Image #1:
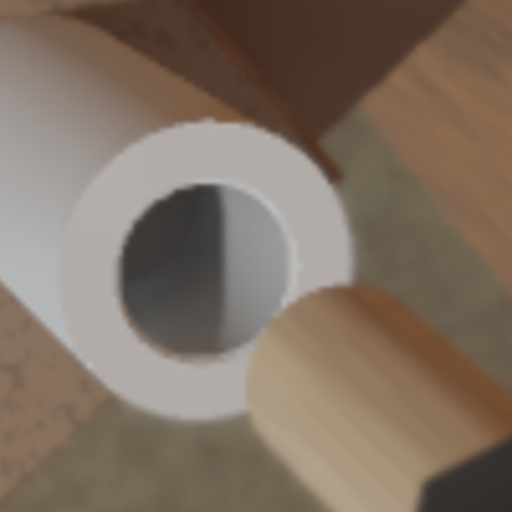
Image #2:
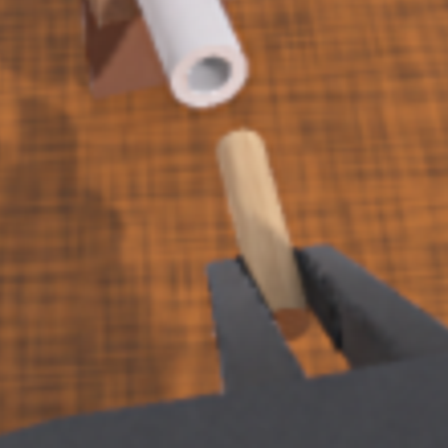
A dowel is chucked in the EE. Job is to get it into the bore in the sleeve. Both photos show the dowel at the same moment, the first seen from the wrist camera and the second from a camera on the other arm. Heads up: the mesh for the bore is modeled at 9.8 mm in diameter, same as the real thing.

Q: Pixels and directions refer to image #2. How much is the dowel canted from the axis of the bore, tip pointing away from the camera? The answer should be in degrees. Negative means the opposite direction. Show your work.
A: If it were straight, the dowel would be seen about 46° from end-on
It's seen about 43° from end-on
Its tail end leans 46 - 43 = 3° closer to the camera, so its tip points farther from the camera
Answer: 3

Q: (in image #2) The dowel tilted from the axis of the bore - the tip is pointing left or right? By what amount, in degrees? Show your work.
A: Tip at (239, 148)
30 mm back along its center line: (267, 256)
If it were straight, that would be at (284, 254)
The difference has a component of 15.8 px left
At about 5.37 px/mm, that's 15.8 / 5.37 = 2.9 mm
Its tail end leans asin(2.9 / 30) = 6° that way, so its tip points right
Answer: Right, 6°

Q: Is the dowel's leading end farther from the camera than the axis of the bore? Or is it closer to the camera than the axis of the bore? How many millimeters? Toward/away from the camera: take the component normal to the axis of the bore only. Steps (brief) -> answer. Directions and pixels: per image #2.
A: Image #2: tip at (239, 148), bore at (209, 75)
Image #1: tip at (337, 376), bore at (207, 272)
Let g be the gap along the axis, d the offset away from image #2's camera, and s the offset to the right in image #2
s ≈ 0.0 mm
In image #2 it looks 15.6 mm out along the axis: 0.68 g + 0.74 d = 15.6
In image #1 it looks 0.1 mm across the axis (down is positive): -1.0 d + 0.1 s = 0.1
Solving: g = 23.0 mm, d = -0.1 mm
Answer: Closer, 0.1 mm
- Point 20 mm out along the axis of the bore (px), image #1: (318, 359)
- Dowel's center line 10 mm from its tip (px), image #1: (416, 448)
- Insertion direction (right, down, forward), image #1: [-0.35, -0.29, 0.89]
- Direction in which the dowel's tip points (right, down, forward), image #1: [-0.40, -0.37, 0.84]
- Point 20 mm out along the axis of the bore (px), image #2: (235, 138)
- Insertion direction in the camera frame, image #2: [-0.26, -0.63, 0.73]
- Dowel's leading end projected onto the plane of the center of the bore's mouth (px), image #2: (209, 75)
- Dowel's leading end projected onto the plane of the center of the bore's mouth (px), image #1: (206, 273)
